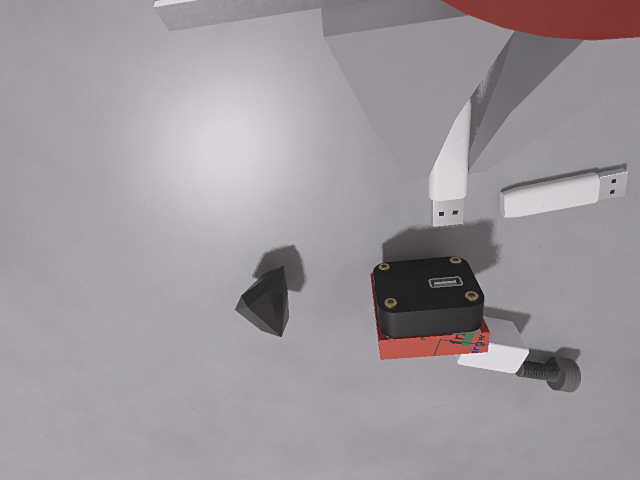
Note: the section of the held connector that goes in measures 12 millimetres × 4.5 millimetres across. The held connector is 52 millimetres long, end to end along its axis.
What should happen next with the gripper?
It's lined up and straight, so slide it straight in.

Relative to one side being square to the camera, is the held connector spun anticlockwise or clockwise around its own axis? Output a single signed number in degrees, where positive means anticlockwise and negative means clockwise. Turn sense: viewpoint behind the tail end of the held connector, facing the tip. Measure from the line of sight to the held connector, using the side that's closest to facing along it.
14

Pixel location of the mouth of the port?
(445,282)

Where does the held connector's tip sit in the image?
(446,223)

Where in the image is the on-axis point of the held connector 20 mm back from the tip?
(447,177)

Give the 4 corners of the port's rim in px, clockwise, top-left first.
(429,280), (458,277), (461,284), (432,286)

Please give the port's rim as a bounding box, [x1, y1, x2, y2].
[429, 277, 461, 286]

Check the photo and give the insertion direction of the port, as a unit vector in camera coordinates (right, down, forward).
[0.13, 0.85, 0.50]

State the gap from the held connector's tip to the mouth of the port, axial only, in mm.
30

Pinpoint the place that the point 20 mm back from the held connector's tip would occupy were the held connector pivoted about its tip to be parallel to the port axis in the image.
(447,177)

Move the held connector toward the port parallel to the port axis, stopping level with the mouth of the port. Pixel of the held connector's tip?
(445,282)

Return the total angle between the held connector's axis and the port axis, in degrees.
0
